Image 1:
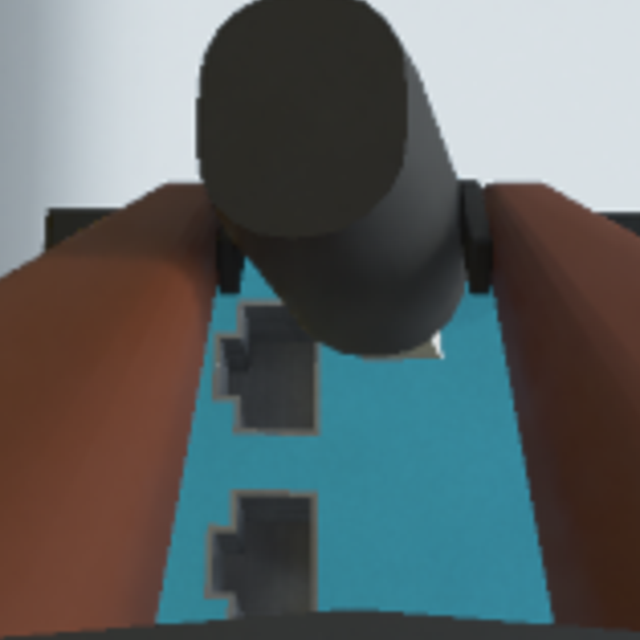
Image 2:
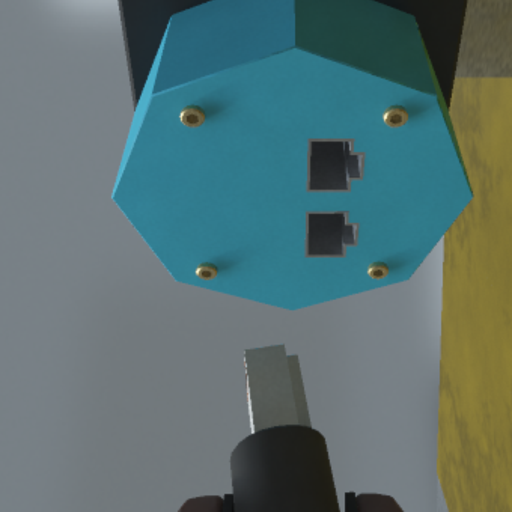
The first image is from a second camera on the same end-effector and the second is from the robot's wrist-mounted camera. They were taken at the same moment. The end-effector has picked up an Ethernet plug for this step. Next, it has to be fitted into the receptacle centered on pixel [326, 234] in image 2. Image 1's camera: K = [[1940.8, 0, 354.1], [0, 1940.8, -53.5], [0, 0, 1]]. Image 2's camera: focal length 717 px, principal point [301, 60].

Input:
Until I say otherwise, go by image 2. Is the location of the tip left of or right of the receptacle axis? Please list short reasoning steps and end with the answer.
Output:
Tip at [264, 367], receptacle at [326, 234]
Gap along the axis ≈ 29.3 mm
Pushed straight in, it lands at [268, 233]
Its miss has a component of 57.9 px left
Scale that way ≈ 4.96 px/mm
Offset = 57.9 / 4.96 = 11.7 mm
So: left
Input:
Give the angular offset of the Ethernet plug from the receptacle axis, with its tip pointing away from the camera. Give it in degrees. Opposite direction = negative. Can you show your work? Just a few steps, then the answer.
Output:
If it were straight, the Ethernet plug would be seen about 58° from end-on
It's seen about 57° from end-on
Its back end leans 58 - 57 = 1° toward the camera, so its tip points away from the camera
So: 1
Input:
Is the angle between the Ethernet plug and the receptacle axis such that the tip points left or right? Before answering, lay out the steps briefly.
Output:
Tip at [264, 367]
20 mm back along its center line: [283, 490]
If it were straight, that would be at [261, 494]
The difference has a component of 21.7 px right
At about 6.92 px/mm, that's 21.7 / 6.92 = 3.1 mm
Its back end leans asin(3.1 / 20) = 9° that way, so its tip points left
So: left
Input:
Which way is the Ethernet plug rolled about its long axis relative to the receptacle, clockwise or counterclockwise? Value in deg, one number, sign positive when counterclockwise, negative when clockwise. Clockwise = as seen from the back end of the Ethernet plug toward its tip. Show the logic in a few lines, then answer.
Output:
Across its tip, its midline runs from [238, 371] to [290, 363]
Matched to the receptacle, that would run from [238, 371] to [290, 363]
So it's rolled about 0°
So: 0
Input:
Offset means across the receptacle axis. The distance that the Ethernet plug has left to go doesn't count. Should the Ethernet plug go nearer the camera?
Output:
No
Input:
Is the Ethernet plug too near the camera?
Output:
Yes
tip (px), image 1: [402, 292]
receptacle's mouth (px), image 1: [278, 366]
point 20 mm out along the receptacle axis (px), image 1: [270, 314]
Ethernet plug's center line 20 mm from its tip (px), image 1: [366, 228]
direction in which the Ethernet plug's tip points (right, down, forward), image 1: [0.16, 0.40, 0.90]
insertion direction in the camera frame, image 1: [0.00, 0.43, 0.90]
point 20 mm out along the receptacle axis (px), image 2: [331, 320]
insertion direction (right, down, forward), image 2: [-0.02, -0.57, 0.82]
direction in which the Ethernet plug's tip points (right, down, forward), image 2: [-0.17, -0.54, 0.82]
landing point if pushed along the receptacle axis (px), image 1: [395, 371]
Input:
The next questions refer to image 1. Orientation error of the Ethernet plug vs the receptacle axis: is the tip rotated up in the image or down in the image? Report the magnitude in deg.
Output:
1 deg up
